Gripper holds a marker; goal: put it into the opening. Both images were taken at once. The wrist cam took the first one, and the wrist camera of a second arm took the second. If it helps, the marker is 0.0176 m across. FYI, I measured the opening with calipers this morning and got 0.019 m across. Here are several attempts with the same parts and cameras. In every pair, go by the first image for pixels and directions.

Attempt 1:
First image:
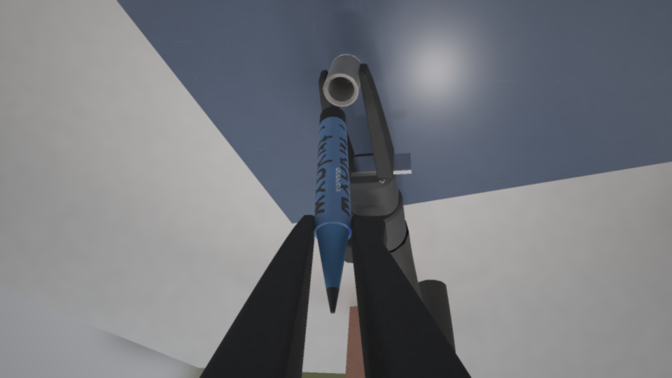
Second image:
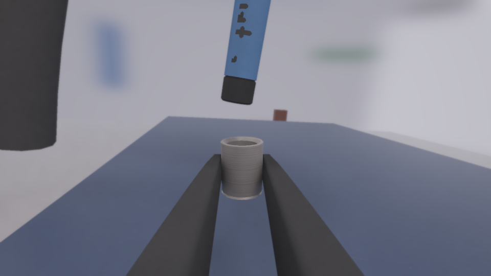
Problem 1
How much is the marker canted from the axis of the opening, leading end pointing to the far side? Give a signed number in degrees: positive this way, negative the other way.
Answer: 3
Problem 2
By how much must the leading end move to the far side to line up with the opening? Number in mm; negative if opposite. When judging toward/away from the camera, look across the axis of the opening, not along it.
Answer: -7.0

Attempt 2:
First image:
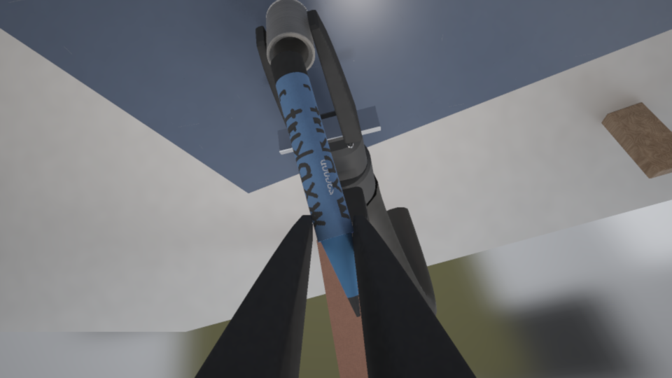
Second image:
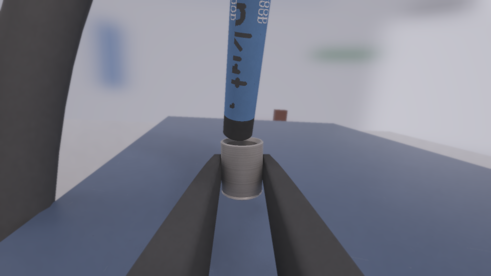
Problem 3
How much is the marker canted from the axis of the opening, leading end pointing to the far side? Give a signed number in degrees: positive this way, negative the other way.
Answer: -17
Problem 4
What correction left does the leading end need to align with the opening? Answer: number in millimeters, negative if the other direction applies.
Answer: -2.7
